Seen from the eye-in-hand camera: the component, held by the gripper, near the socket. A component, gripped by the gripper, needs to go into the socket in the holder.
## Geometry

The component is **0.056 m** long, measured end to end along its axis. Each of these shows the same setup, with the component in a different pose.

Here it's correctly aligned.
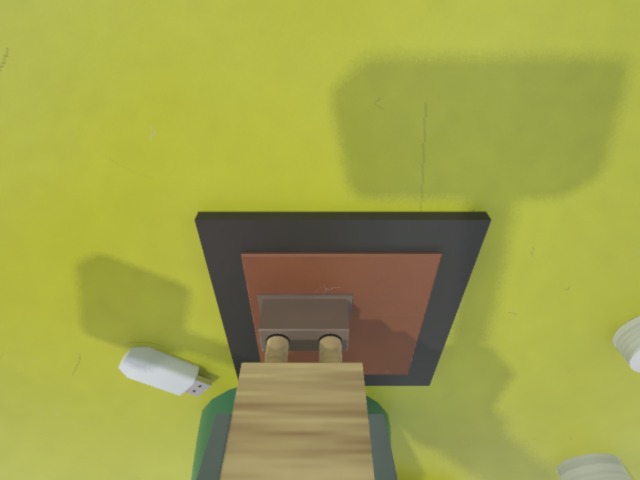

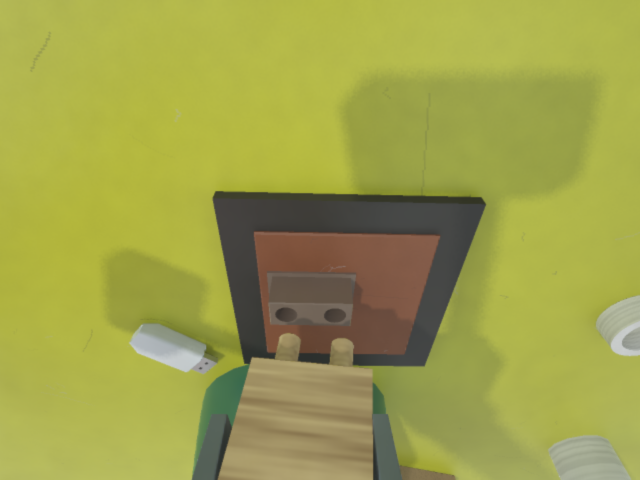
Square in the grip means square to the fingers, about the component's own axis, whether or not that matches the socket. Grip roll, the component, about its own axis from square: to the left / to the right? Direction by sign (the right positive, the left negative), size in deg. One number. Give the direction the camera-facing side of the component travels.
0
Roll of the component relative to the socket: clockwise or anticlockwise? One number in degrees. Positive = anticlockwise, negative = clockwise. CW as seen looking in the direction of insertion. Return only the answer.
1
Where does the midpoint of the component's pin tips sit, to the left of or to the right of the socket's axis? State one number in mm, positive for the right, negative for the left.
2.2
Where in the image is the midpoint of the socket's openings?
(310, 315)
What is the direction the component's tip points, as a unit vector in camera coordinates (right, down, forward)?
[0.10, -0.64, 0.76]

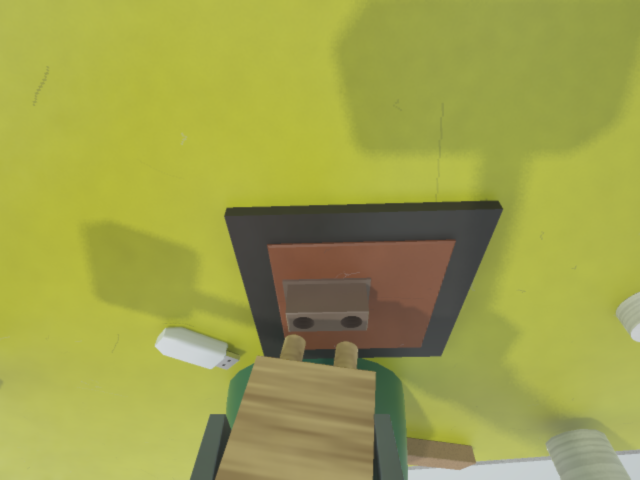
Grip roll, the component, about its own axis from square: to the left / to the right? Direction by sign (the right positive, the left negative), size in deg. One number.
1
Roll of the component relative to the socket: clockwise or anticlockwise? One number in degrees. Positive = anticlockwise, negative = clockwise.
-2
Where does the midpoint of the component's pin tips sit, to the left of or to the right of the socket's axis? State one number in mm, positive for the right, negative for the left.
-2.5
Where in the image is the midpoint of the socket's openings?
(327, 322)
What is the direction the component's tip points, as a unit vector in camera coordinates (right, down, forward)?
[0.15, -0.60, 0.79]

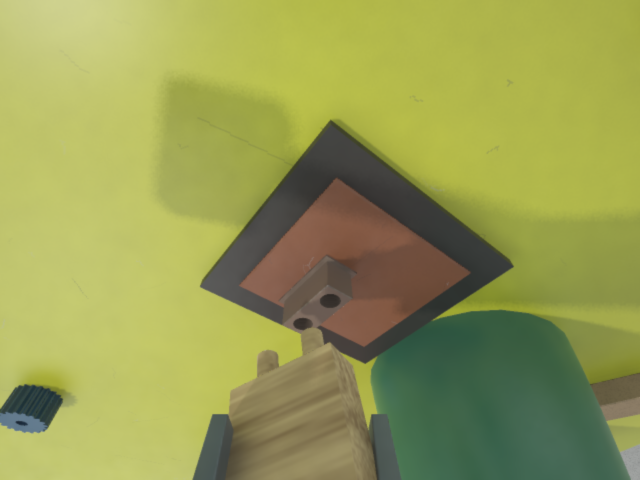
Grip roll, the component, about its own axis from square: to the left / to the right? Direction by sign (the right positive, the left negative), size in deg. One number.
-30
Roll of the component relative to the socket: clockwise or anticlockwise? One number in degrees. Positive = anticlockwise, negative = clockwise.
-22
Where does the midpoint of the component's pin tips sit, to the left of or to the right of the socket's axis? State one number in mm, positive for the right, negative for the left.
-9.9
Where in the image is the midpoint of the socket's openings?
(316, 312)
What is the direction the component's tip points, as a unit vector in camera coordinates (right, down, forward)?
[-0.13, -0.58, 0.80]

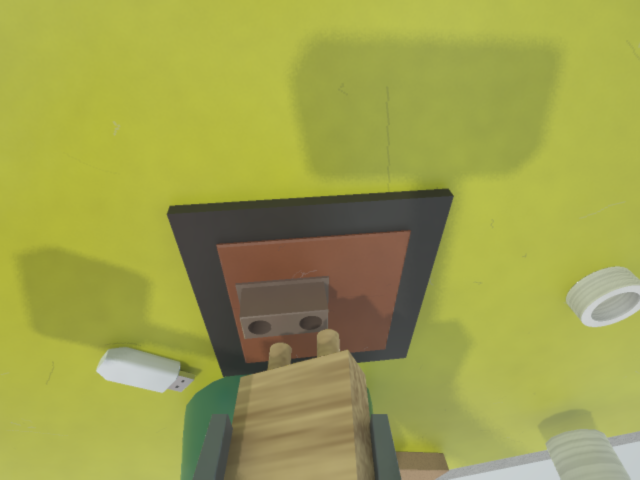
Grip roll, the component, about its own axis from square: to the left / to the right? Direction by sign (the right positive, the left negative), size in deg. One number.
-24
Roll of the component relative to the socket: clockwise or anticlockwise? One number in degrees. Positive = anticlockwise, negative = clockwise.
24
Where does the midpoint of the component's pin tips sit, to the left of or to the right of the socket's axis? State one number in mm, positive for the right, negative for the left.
6.3
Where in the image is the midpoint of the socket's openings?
(285, 325)
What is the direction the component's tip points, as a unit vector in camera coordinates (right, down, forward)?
[0.00, -0.63, 0.78]

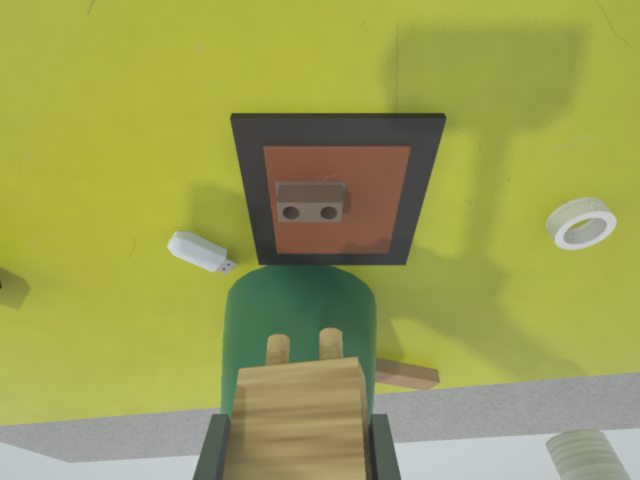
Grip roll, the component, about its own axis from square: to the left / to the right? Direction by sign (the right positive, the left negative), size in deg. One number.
-14
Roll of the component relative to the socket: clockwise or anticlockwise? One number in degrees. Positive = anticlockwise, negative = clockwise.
14
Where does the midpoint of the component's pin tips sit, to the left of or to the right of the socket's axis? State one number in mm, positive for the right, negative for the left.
-0.7
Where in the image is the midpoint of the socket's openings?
(309, 213)
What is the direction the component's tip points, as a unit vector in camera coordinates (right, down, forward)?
[0.01, -0.73, 0.68]

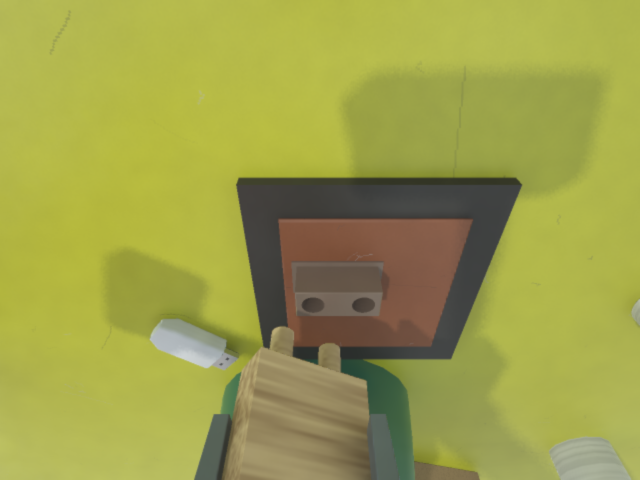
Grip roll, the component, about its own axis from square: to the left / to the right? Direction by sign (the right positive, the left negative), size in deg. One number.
30
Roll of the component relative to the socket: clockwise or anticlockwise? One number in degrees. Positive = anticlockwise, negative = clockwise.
-30
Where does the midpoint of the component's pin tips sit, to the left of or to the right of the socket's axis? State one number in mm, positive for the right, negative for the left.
-11.5
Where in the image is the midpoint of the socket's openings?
(338, 305)
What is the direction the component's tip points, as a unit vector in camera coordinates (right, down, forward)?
[0.02, -0.65, 0.76]

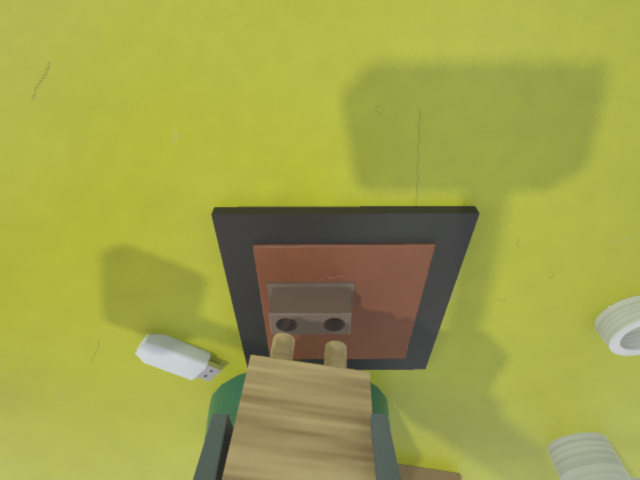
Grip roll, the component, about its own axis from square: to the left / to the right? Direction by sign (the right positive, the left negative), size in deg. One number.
10
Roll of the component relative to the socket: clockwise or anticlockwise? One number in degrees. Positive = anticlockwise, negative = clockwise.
-10
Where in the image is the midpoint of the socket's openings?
(310, 324)
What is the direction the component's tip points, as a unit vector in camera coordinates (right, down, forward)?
[0.05, -0.62, 0.78]
